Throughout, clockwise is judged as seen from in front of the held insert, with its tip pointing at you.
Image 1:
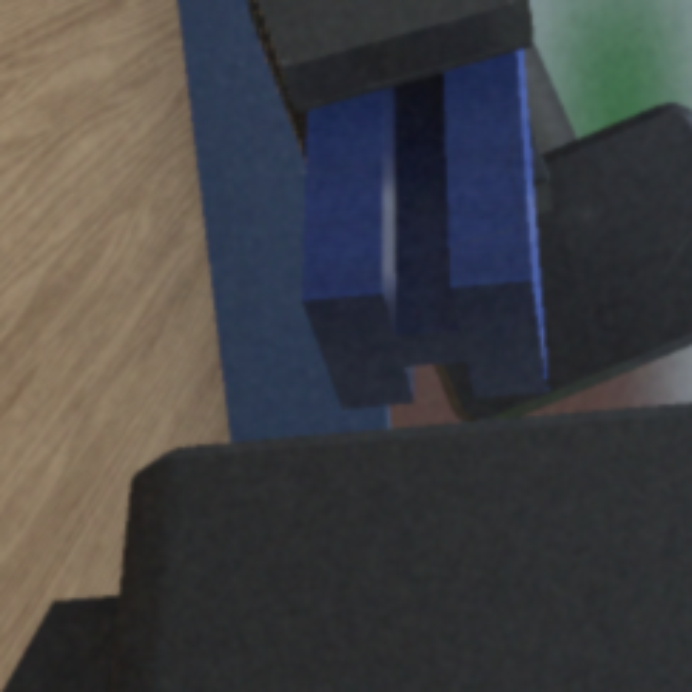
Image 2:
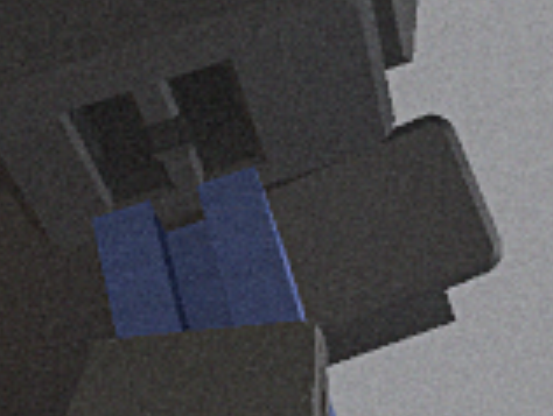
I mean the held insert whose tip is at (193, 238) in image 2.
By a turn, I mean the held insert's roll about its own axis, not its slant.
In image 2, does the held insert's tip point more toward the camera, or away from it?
Away

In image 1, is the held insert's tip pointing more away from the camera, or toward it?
Toward
